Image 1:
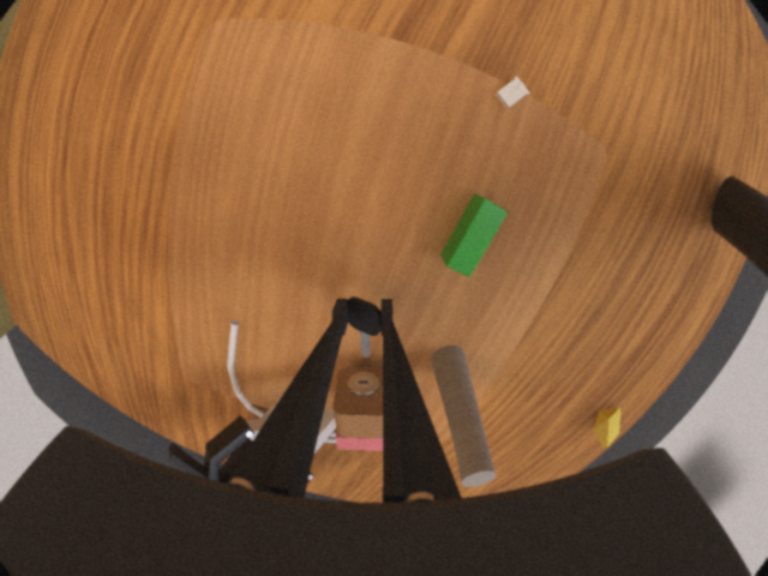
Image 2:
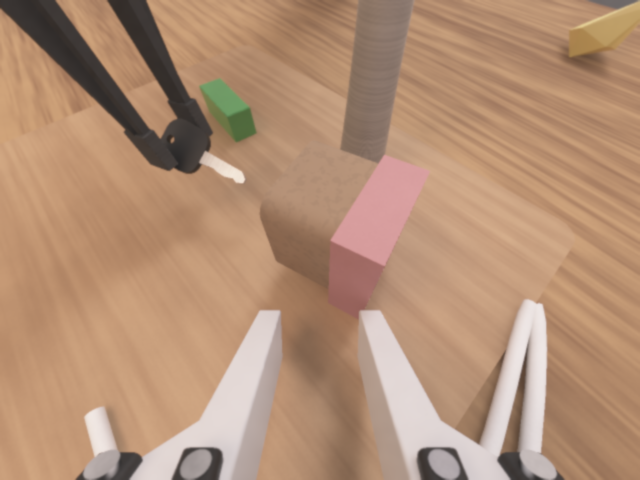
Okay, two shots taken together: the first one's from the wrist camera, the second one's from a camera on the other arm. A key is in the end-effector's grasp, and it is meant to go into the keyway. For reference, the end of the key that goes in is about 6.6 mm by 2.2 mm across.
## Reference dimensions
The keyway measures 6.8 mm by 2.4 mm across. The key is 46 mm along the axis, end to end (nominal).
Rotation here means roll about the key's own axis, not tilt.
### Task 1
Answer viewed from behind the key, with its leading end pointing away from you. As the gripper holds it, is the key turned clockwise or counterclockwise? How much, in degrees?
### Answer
30° clockwise
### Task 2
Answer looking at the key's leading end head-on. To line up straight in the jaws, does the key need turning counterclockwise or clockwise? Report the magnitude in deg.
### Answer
30° clockwise
